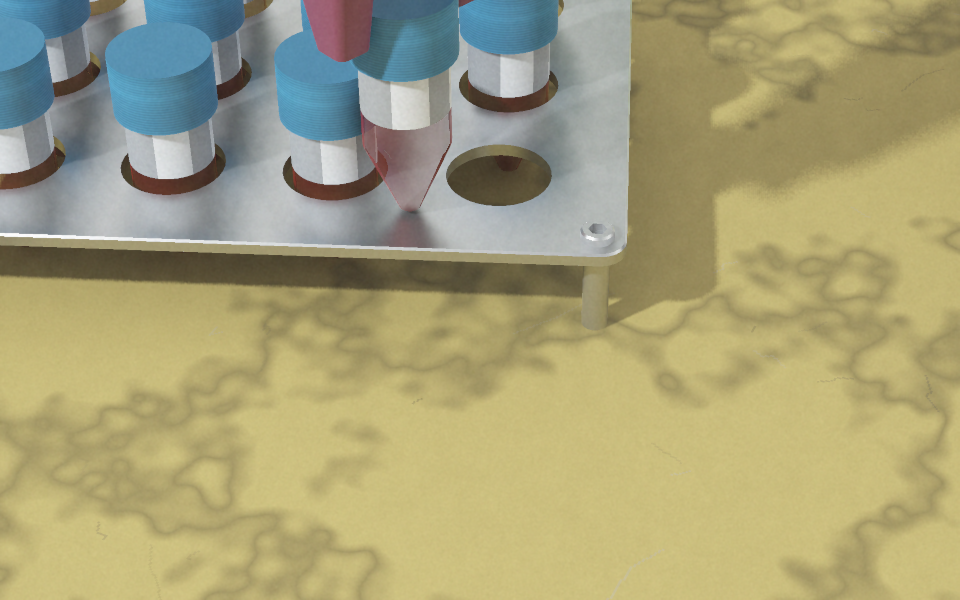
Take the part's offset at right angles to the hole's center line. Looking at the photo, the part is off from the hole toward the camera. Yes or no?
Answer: Yes
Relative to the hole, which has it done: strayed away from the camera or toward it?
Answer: toward
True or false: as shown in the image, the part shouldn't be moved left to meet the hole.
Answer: True
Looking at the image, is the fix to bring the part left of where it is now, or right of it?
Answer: The fix is to bring it right.
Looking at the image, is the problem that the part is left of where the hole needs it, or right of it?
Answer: It's left of it.
